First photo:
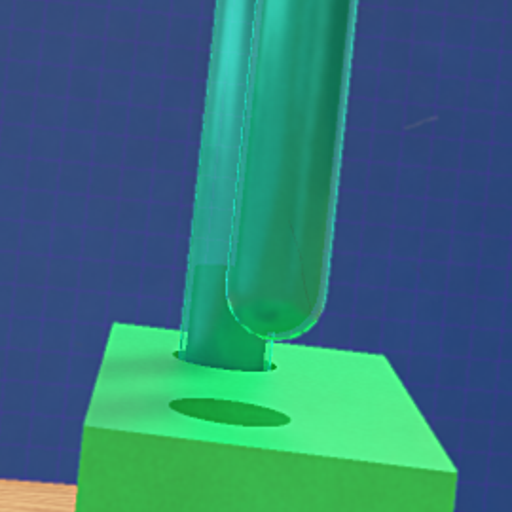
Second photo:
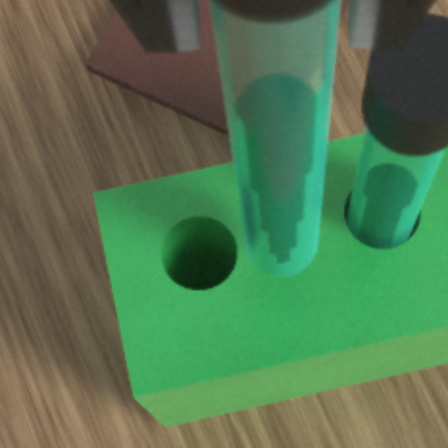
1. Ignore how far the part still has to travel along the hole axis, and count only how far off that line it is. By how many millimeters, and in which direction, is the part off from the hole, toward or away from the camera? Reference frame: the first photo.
14 mm away from the camera
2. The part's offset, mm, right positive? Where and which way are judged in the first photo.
4 mm
